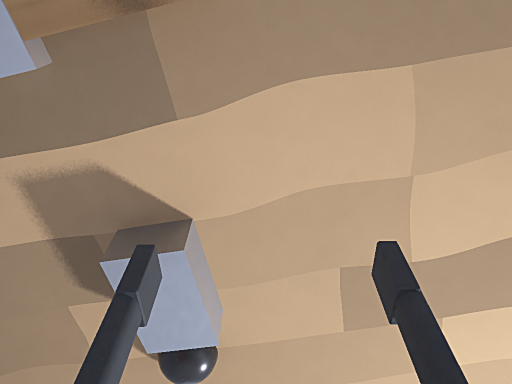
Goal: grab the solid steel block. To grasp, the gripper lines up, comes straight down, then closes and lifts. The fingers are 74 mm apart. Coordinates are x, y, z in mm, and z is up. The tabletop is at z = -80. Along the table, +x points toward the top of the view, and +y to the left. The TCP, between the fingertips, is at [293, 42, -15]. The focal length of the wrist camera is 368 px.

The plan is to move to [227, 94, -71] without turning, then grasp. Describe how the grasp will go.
It's held firmly, and lifts cleanly.

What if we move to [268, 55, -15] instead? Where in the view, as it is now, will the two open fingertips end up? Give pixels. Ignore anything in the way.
[135, 310] and [329, 308]

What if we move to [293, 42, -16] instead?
[159, 260] and [373, 257]
